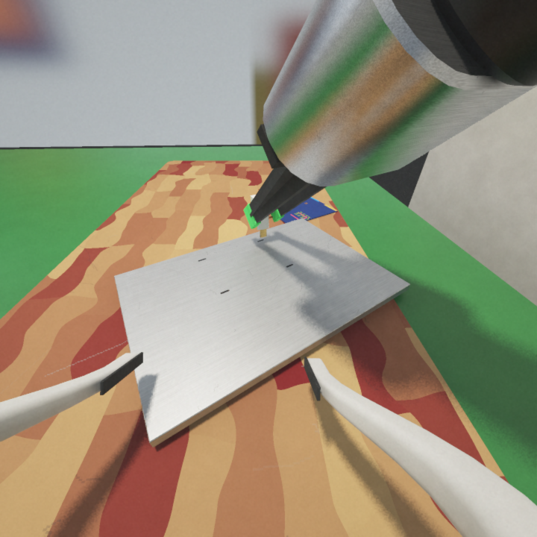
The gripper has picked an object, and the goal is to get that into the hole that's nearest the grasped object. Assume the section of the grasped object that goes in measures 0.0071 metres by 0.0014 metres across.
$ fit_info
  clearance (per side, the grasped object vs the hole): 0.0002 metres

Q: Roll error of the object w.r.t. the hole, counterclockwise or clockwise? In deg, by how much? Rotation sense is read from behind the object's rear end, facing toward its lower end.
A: Can't tell exactly from this view: somewhere between 63° clockwise and 0°. A closer look or another angle would help.
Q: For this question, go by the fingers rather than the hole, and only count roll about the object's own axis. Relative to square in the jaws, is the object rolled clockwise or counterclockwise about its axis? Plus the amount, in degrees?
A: Can't tell exactly from this view: probably between 61° clockwise and 1° counterclockwise. A closer look or another angle would help.
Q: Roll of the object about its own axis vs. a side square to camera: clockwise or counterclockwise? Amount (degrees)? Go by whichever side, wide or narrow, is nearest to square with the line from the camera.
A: Can't tell exactly from this view: somewhere between 3° counterclockwise and 66° counterclockwise. I'd look again from closer, or from another side.
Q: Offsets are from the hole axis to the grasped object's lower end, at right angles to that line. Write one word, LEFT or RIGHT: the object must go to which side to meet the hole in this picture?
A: LEFT
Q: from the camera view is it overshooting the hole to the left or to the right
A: to the right
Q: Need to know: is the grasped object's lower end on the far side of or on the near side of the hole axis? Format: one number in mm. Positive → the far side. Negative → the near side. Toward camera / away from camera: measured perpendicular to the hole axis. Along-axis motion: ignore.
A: +0.3
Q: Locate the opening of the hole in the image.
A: [260, 240]
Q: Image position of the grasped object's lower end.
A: [263, 236]
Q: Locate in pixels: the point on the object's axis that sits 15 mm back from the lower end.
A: [263, 223]
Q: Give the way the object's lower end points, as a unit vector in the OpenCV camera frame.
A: [0.01, 0.81, 0.58]
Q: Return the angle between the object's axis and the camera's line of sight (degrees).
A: 60°
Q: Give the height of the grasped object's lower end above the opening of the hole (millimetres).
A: 4.1 mm
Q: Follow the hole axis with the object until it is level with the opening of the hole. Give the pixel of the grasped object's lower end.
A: [263, 240]
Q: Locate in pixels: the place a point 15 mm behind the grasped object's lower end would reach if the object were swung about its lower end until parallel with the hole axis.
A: [263, 223]
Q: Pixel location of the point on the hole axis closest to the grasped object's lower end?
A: [260, 237]
